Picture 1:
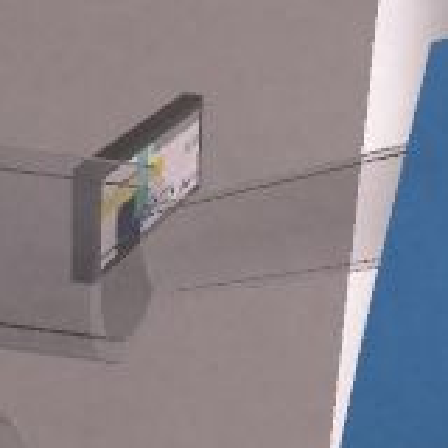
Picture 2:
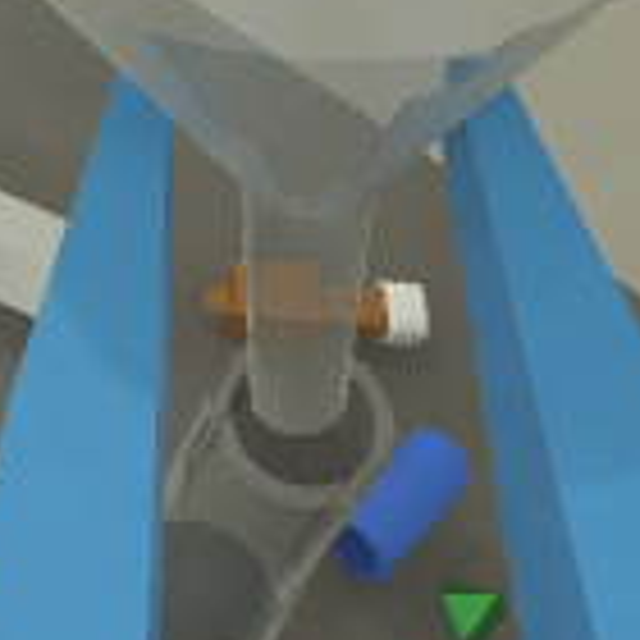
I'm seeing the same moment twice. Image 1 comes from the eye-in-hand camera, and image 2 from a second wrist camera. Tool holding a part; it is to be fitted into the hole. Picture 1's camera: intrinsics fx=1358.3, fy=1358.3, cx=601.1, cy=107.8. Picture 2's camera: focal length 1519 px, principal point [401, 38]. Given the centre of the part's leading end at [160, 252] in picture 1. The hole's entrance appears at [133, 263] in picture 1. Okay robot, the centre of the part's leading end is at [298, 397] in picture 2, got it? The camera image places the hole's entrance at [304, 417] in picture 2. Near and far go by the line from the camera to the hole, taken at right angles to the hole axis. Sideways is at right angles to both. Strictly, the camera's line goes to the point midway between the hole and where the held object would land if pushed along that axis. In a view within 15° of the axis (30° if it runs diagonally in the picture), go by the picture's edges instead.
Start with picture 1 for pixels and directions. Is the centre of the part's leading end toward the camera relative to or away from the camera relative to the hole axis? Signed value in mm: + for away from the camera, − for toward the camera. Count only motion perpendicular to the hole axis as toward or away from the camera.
-1
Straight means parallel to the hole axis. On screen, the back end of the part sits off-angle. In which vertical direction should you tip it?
Down
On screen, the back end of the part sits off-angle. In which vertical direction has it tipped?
Up
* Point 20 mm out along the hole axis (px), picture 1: [313, 288]
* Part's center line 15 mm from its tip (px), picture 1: [294, 225]
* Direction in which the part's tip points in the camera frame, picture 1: [-0.98, 0.19, 0.02]
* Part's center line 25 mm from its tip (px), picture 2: [306, 234]
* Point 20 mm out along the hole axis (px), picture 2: [359, 326]
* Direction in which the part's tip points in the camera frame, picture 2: [-0.07, 0.81, 0.59]
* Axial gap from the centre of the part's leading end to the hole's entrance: 3 mm
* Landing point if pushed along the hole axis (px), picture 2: [291, 409]
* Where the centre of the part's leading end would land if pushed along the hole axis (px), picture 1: [134, 248]
